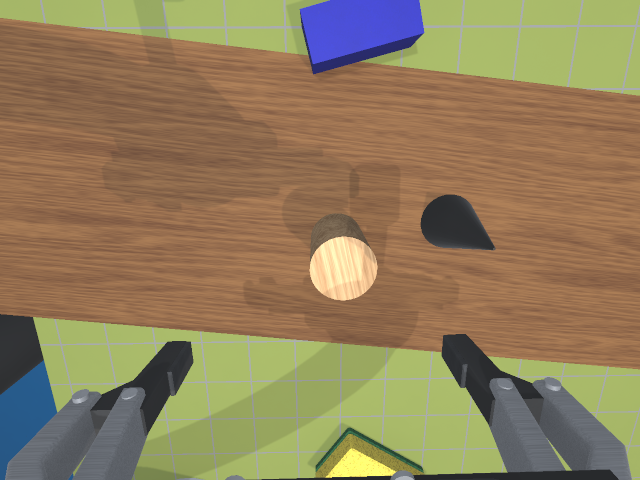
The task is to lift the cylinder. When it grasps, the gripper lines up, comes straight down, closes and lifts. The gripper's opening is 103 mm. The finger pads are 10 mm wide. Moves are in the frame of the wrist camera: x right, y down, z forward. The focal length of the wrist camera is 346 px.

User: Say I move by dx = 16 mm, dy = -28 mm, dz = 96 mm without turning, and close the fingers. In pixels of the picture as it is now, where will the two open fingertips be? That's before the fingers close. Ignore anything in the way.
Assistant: [267, 265] and [416, 262]

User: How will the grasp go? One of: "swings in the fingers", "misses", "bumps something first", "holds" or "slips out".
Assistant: holds
